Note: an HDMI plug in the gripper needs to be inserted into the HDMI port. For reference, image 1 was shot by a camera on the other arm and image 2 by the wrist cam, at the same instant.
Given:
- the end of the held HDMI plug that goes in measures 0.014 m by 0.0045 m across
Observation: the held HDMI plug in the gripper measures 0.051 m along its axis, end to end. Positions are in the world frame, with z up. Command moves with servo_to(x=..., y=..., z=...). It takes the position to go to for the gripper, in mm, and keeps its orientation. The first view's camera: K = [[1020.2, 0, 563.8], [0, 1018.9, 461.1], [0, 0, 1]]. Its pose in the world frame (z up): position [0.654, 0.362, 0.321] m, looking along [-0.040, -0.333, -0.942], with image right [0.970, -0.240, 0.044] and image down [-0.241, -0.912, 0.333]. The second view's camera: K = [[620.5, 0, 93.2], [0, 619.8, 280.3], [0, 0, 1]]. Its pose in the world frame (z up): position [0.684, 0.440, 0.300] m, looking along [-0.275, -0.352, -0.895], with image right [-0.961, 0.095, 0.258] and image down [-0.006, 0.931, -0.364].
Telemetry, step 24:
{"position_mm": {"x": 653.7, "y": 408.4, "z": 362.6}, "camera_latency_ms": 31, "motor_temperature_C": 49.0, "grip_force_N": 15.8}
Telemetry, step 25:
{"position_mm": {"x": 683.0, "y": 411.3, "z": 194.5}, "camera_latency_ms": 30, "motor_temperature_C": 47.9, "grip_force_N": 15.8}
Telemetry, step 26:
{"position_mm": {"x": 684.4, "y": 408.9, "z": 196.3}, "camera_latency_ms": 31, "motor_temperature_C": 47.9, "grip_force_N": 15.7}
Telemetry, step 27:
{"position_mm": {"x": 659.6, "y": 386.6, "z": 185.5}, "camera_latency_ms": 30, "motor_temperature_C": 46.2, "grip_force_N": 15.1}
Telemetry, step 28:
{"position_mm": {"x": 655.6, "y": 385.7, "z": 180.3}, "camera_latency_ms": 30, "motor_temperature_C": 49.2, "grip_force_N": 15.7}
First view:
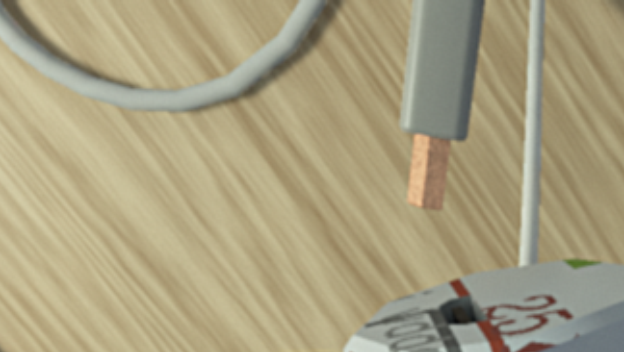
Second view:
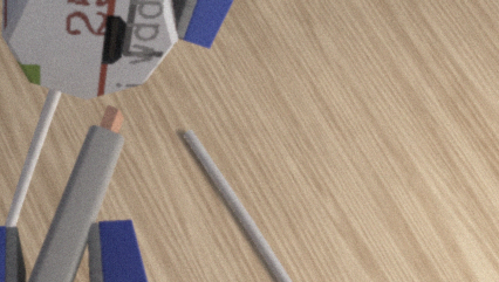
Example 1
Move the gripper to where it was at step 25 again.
servo_to(x=683.0, y=411.3, z=194.5)
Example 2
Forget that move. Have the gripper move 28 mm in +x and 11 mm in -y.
servo_to(x=683.6, y=374.7, z=180.3)
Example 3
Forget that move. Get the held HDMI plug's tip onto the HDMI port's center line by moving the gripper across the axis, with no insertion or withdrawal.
servo_to(x=658.4, y=384.4, z=195.6)
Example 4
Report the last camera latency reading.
30 ms
